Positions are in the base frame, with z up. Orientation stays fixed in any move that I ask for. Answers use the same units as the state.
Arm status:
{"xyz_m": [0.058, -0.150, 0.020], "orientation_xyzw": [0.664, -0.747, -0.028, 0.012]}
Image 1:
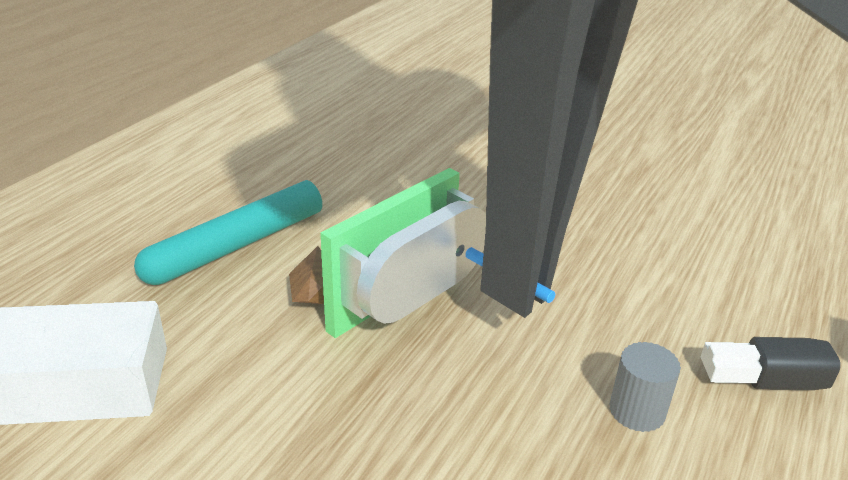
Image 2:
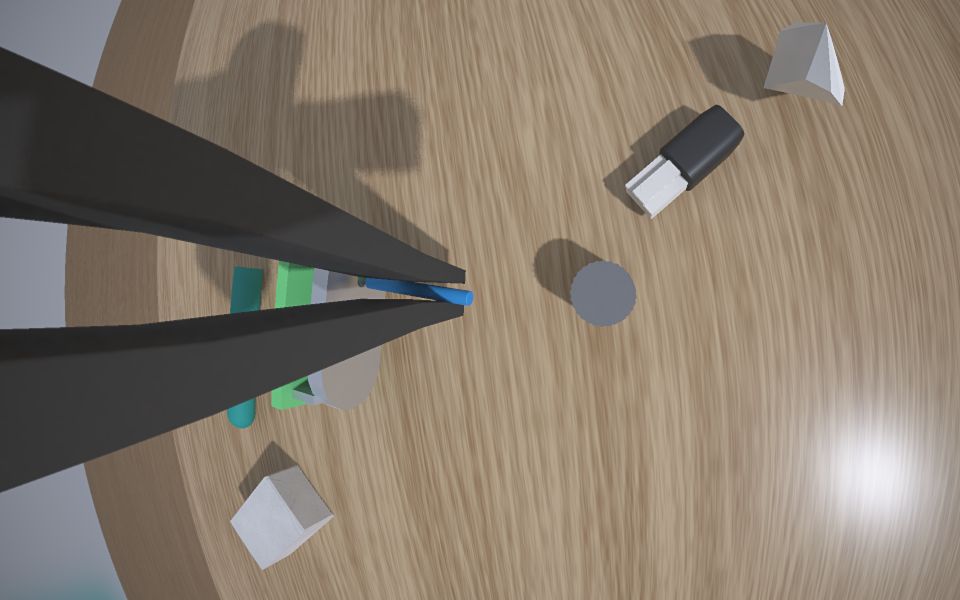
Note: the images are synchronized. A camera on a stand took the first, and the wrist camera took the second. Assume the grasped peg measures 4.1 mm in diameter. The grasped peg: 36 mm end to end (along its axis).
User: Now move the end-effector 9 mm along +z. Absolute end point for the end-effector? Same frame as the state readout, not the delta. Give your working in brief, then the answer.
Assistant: Now at [0.058, -0.150, 0.020]
Move by [0.000, 0.000, 0.009]
x: 0.058 + 0.000 = 0.058
y: -0.150 + 0.000 = -0.150
z: 0.020 + 0.009 = 0.029
Answer: [0.058, -0.150, 0.029]
